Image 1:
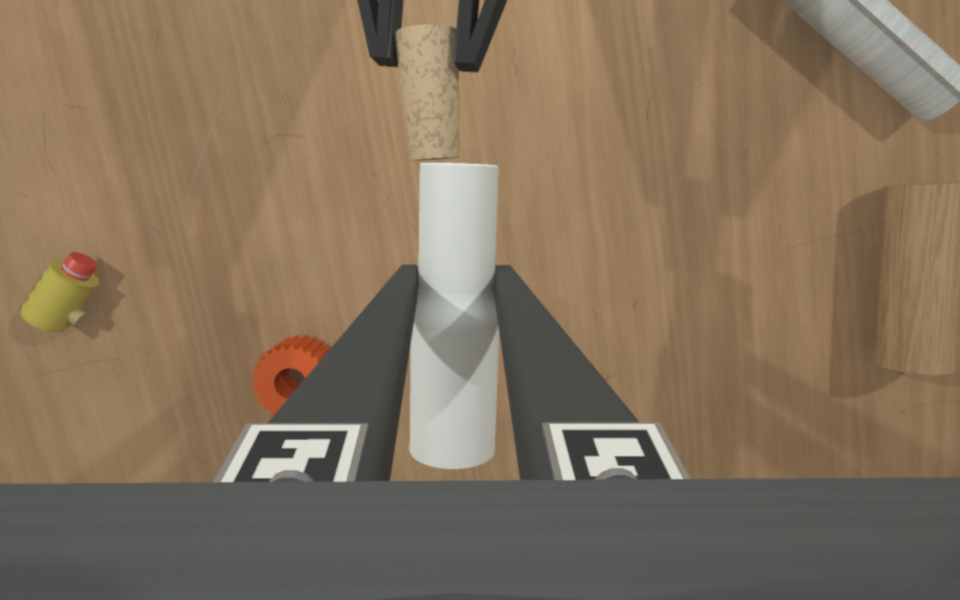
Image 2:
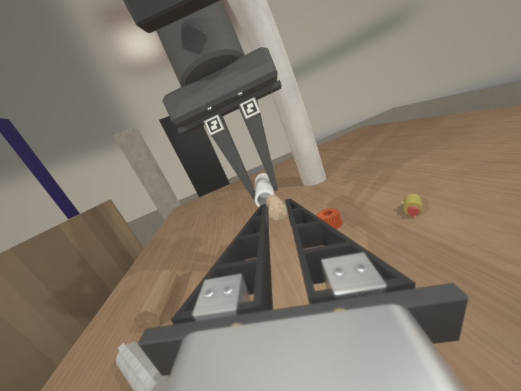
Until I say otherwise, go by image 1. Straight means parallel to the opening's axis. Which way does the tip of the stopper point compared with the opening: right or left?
Right
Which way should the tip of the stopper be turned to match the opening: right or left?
Left
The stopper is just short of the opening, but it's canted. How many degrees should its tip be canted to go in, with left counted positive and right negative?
+5°
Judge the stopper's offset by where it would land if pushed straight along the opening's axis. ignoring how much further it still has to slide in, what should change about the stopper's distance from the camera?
make it closer
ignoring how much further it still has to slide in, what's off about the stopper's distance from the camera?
it's too far
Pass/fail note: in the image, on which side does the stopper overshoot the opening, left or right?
Left
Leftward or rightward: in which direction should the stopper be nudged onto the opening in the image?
Rightward
